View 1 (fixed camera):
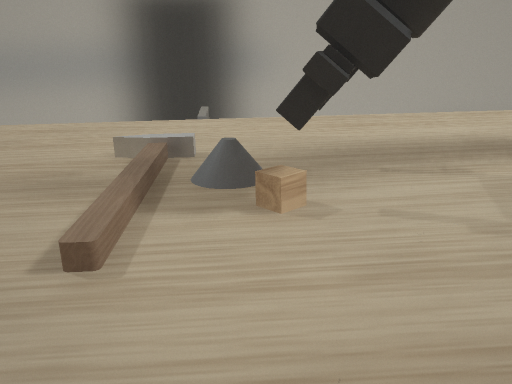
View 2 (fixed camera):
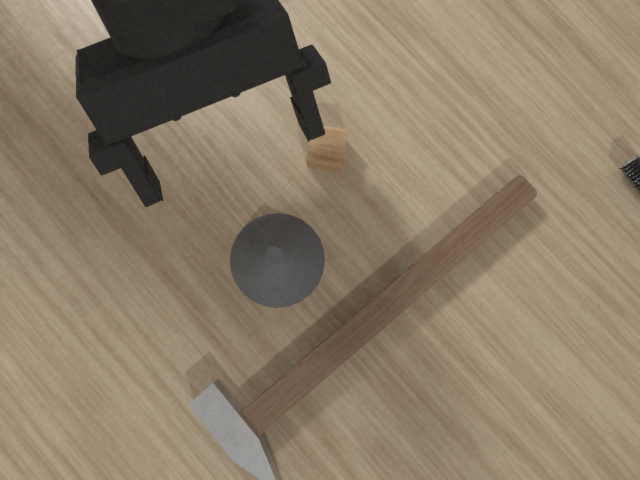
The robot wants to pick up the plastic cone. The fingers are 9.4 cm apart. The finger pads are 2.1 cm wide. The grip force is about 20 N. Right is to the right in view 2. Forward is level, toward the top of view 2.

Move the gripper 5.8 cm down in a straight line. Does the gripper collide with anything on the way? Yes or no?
Yes
